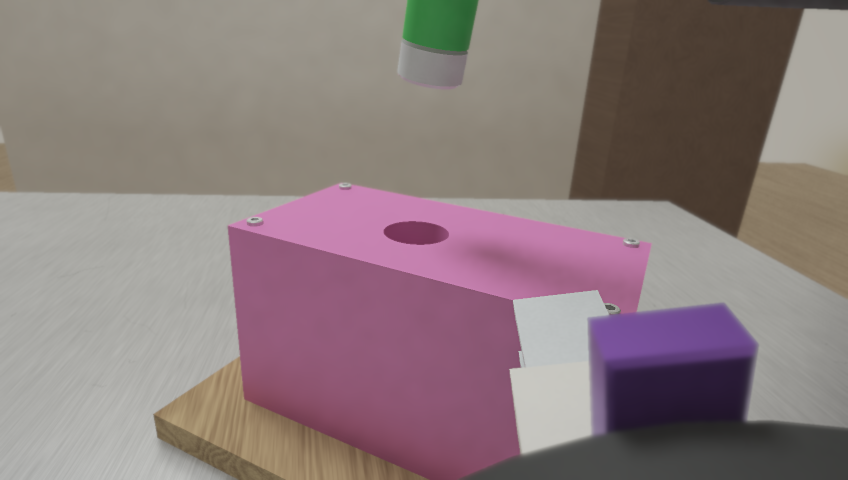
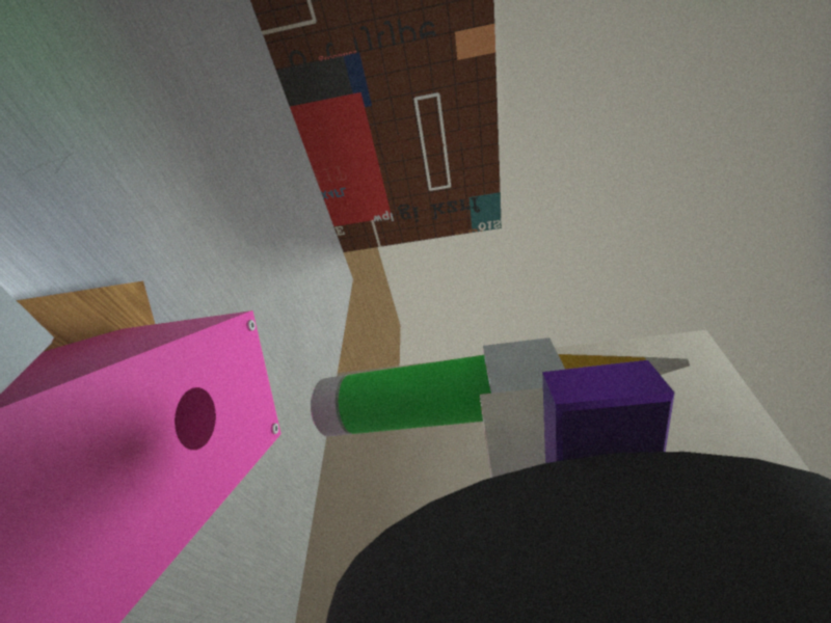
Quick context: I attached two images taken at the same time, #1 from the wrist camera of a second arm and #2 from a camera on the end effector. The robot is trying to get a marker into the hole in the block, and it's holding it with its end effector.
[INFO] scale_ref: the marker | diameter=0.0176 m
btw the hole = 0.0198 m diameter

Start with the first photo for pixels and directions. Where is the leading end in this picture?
[429, 80]
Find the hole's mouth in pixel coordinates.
[416, 232]
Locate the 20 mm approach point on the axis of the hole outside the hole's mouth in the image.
[419, 166]
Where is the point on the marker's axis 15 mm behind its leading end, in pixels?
[439, 21]
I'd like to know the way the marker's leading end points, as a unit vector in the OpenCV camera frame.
[-0.17, 0.85, 0.50]
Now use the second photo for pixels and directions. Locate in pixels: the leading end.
[324, 407]
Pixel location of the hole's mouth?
[196, 418]
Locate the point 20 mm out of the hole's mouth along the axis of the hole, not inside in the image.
[254, 411]
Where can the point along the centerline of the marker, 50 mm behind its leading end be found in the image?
[485, 387]
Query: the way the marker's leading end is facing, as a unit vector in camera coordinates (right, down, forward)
[-0.94, 0.18, 0.30]
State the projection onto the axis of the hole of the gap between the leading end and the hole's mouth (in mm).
43.8 mm
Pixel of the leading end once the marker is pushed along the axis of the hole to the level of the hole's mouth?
[194, 421]
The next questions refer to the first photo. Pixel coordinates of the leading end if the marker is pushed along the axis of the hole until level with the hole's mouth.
[421, 232]
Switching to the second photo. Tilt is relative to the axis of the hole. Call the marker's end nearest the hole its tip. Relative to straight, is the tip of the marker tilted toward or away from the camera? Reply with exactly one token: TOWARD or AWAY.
AWAY
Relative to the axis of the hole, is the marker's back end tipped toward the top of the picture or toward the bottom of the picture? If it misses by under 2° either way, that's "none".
none
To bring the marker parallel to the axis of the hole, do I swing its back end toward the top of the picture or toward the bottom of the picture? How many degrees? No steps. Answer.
down, 1°
